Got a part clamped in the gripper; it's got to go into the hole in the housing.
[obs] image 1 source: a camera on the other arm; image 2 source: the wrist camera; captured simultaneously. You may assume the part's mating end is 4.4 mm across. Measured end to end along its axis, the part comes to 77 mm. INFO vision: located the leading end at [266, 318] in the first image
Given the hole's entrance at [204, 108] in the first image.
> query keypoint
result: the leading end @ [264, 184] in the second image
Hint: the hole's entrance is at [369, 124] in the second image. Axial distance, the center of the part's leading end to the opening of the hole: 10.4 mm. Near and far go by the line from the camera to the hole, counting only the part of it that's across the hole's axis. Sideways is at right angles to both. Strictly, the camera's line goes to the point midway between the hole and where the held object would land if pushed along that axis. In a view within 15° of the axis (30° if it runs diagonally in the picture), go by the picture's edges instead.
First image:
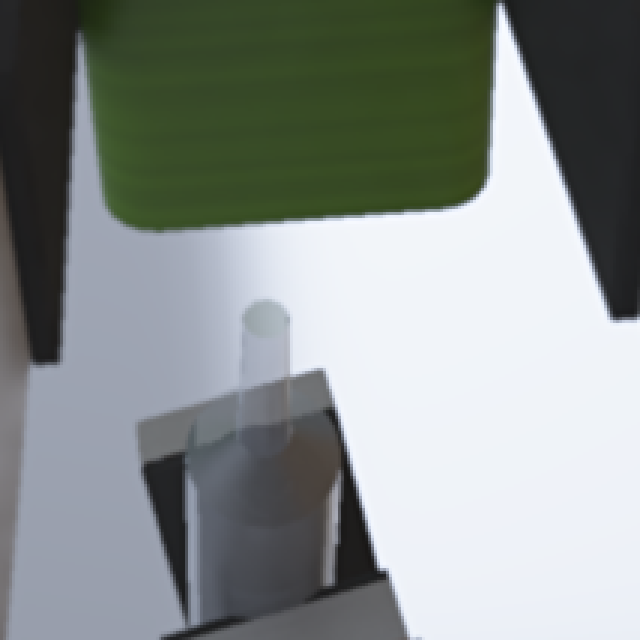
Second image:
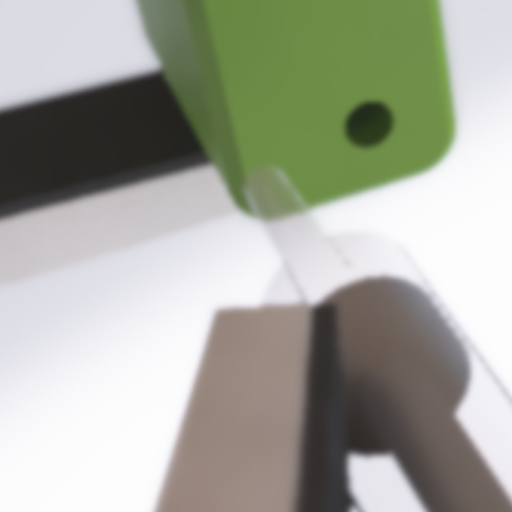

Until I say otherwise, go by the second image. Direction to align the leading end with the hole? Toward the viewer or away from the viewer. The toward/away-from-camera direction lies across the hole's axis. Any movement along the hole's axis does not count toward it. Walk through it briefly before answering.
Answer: The second image: leading end at [264, 184], hole at [369, 124]
The first image: leading end at [266, 318], hole at [204, 108]
Let g be the gap along the axis, d the offset away from the second image's camera, and s the offset to the right in the second image
s ≈ -10.4 mm
In the second image it looks -1.1 mm out along the axis: 0.55 g + 0.84 d + 0.06 s = -1.1
In the first image it looks 16.1 mm out along the axis: 0.71 g - 0.24 d - 0.66 s = 16.1
Solving: g = 10.5 mm, d = -7.4 mm
So: away

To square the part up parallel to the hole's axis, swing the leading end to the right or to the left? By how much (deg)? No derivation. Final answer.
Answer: 1° right

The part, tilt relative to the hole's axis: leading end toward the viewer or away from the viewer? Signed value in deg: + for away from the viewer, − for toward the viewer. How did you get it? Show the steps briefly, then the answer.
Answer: If it were straight, the part would be seen about 33° from end-on
It's seen about 36° from end-on
Its back end leans 36 - 33 = 3° away from the viewer, so its leading end points toward the viewer
So: -3

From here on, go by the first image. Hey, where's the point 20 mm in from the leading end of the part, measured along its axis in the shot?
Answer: [263, 469]

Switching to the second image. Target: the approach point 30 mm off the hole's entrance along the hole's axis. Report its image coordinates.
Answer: [496, 299]

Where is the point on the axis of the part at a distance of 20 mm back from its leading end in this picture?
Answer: [351, 321]

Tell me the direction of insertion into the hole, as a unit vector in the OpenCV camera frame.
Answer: [-0.36, -0.53, 0.77]

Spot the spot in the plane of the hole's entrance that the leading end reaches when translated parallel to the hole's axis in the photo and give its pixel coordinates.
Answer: [231, 128]

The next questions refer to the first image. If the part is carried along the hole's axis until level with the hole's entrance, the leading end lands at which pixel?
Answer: [261, 224]
